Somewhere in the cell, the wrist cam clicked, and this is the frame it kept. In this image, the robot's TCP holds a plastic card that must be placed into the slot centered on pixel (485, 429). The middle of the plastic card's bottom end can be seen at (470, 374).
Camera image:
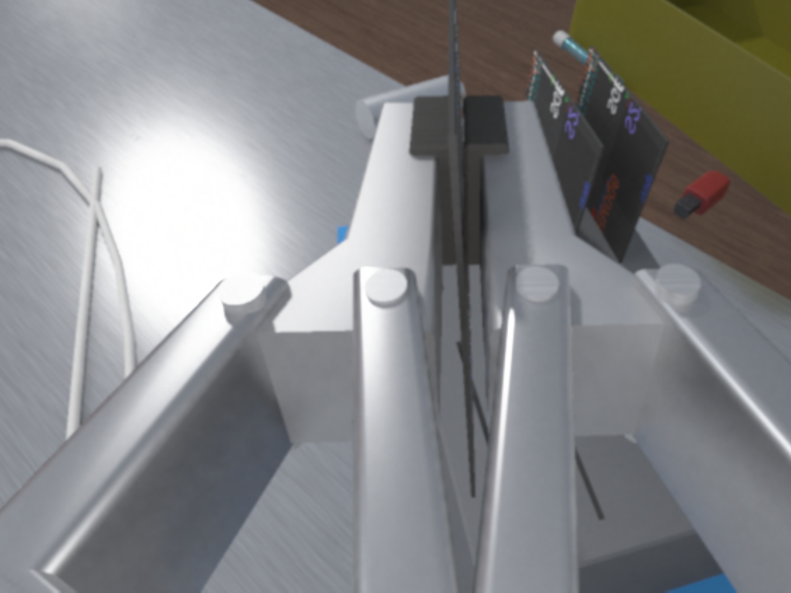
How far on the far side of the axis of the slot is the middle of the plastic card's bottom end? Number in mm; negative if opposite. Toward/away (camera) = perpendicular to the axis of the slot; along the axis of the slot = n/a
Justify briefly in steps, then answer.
Tip at (470, 374), slot at (485, 429)
Gap along the axis ≈ 29.5 mm
Pushed straight in, it lands at (457, 439)
Its miss has a component of 16.2 px to the near side
Scale that way ≈ 3.72 px/mm
Offset = 16.2 / 3.72 = 4.4 mm
=> -4.4
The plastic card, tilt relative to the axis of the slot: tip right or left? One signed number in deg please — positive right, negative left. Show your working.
Tip at (470, 374)
50 mm back along its center line: (461, 209)
If it were straight, that would be at (502, 212)
The difference has a component of 40.3 px left
At about 5.76 px/mm, that's 40.3 / 5.76 = 7.0 mm
Its rear end leans asin(7.0 / 50) = 8° that way, so its tip points right
=> 8
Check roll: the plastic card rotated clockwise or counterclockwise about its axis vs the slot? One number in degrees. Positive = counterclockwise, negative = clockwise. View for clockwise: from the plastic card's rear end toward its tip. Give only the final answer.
-14
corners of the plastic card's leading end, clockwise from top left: (466, 285), (469, 285), (475, 490), (470, 490)
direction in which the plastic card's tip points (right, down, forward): [0.02, 0.77, 0.64]
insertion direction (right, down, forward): [-0.12, 0.76, 0.64]
